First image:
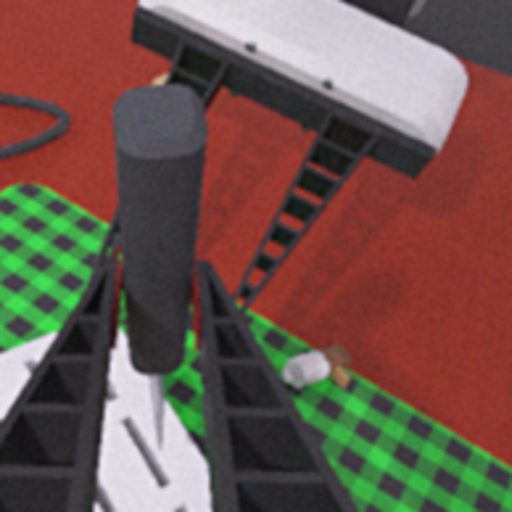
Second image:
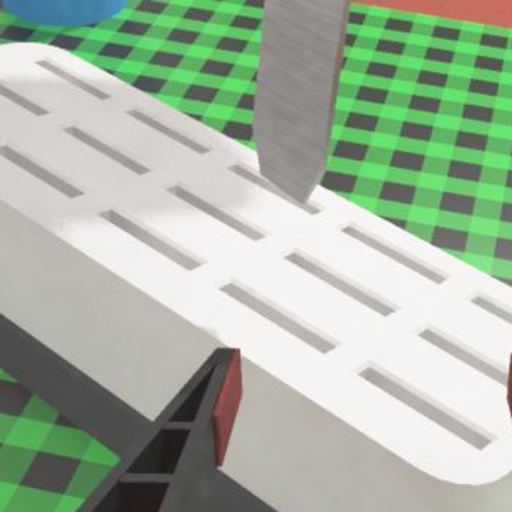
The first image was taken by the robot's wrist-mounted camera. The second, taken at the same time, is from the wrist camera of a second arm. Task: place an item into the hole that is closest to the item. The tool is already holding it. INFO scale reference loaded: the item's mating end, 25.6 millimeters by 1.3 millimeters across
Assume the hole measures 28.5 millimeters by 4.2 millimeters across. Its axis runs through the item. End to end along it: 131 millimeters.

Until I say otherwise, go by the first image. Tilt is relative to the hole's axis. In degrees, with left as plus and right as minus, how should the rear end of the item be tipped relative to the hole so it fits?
-2°
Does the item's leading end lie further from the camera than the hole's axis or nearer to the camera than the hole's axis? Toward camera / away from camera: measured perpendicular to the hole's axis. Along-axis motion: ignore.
Nearer
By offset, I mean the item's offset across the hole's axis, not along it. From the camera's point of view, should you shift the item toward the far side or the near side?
The far side
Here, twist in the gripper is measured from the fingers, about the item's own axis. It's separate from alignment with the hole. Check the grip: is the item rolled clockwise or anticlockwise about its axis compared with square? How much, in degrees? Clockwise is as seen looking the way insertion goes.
Anticlockwise, 8°
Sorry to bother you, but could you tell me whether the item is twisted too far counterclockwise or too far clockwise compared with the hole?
Clockwise
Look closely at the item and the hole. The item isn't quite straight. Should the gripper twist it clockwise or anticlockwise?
anticlockwise
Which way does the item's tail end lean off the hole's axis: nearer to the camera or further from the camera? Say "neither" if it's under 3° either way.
Nearer
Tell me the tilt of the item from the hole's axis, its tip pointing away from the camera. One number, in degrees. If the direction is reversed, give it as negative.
9
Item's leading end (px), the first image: (154, 417)
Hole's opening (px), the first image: (145, 449)
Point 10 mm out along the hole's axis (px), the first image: (147, 435)
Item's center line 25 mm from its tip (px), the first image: (155, 386)
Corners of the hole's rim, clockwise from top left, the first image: (120, 418), (131, 414), (172, 482), (161, 488)
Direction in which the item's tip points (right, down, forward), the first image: [0.01, 0.48, 0.88]
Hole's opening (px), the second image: (276, 313)
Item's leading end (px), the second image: (282, 189)
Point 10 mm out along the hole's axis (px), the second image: (282, 271)
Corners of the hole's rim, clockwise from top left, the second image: (217, 285), (231, 278), (337, 343), (324, 351)
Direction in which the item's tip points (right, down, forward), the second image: [-0.16, 0.85, 0.50]
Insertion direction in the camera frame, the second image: [-0.17, 0.76, 0.63]
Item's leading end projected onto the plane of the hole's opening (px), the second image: (265, 307)
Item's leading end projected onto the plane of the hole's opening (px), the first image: (150, 456)
